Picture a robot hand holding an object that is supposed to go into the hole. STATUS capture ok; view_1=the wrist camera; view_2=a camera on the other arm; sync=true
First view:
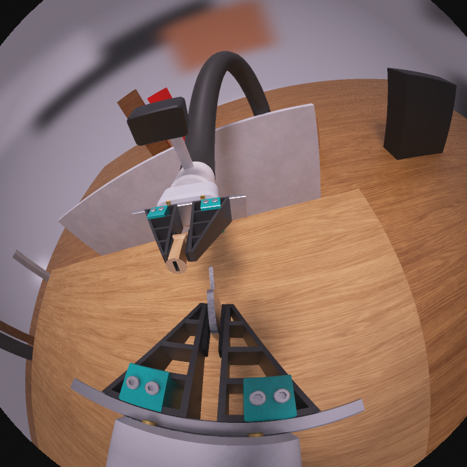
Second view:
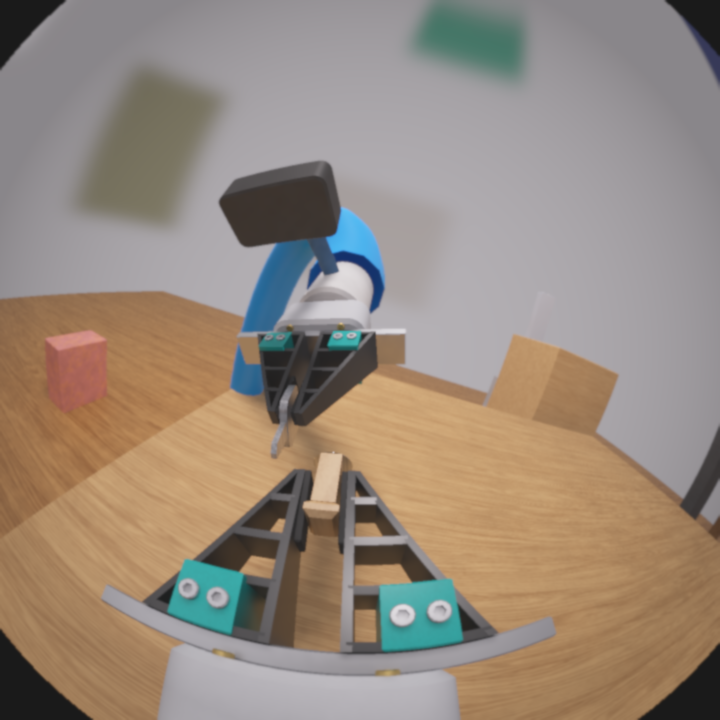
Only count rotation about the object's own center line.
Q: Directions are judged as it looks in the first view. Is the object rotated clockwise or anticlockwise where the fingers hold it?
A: anticlockwise

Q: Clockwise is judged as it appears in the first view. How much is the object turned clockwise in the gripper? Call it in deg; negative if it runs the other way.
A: -5.2
